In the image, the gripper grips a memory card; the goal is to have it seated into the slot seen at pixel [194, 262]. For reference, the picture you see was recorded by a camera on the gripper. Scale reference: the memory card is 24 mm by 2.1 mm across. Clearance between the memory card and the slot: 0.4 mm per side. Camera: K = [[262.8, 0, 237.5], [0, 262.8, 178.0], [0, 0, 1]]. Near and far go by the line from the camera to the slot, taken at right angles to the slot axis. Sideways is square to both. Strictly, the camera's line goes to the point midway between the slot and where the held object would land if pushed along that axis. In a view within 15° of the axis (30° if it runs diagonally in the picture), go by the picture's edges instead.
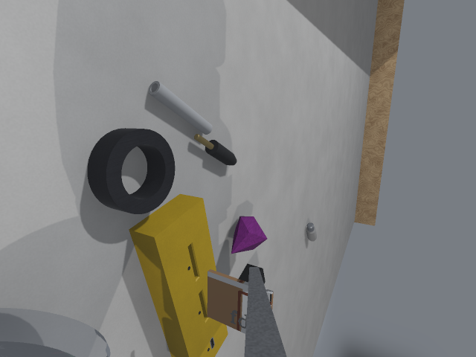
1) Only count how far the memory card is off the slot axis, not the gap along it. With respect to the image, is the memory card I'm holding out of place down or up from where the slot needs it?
down
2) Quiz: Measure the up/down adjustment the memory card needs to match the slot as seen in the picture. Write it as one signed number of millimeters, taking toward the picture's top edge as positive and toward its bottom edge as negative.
+11.5 mm
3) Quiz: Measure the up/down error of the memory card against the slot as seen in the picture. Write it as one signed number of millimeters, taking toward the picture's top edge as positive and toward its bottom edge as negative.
-11.5 mm
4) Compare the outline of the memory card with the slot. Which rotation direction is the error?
Clockwise
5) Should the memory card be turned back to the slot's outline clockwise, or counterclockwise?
counterclockwise
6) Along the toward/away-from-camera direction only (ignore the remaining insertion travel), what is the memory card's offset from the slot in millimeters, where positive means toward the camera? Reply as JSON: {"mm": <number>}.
{"mm": 14.1}
